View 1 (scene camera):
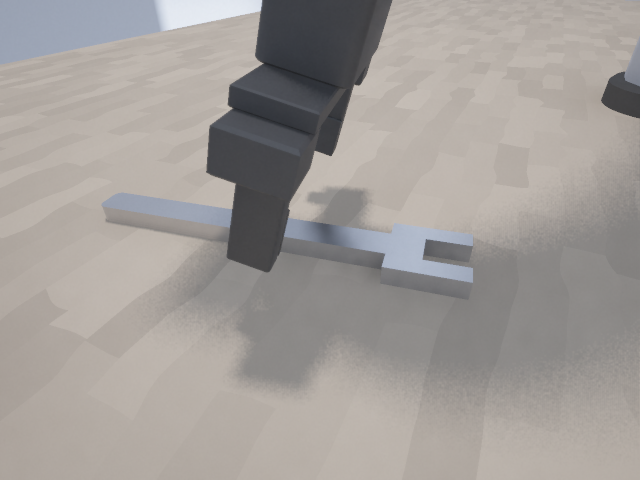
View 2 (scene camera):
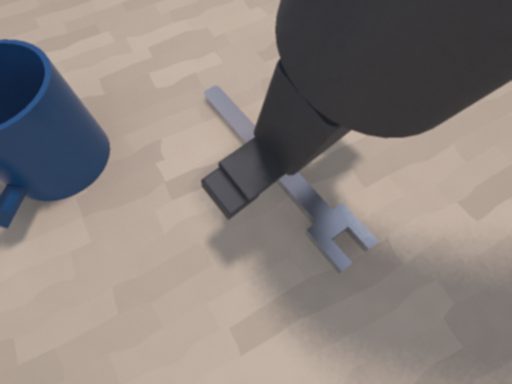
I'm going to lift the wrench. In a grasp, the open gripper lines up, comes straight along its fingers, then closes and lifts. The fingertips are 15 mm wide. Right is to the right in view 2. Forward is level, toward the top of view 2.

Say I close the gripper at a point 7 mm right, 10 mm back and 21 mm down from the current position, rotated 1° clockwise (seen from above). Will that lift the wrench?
Yes
